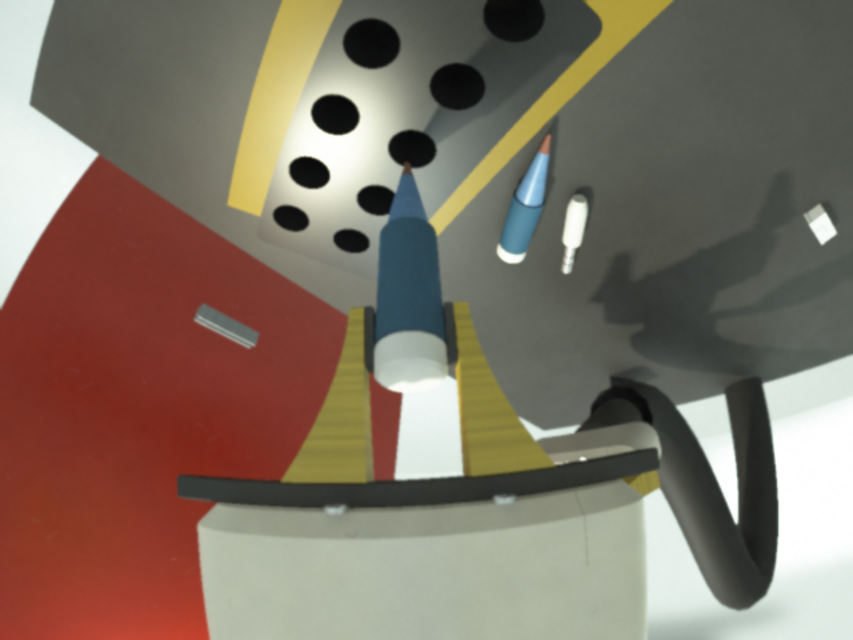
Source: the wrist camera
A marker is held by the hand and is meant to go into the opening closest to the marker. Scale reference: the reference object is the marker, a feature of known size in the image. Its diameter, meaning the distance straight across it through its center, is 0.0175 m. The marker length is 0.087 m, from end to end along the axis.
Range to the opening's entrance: 14.9 cm
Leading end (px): (407, 164)

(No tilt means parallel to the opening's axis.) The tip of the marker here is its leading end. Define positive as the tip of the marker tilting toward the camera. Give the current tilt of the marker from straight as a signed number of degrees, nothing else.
-5

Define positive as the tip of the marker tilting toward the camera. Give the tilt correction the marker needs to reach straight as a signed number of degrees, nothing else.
5

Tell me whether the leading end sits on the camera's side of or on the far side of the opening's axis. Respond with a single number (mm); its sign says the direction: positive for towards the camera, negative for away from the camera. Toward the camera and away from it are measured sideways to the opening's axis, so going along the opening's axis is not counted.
-6.7

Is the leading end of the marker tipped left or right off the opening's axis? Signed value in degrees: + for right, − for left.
-6
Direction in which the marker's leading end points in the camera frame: [-0.04, -0.83, 0.55]
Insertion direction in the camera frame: [0.07, -0.86, 0.50]
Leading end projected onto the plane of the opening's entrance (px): (407, 163)
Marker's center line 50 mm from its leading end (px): (408, 261)
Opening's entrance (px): (412, 149)
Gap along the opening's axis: 0.6 mm
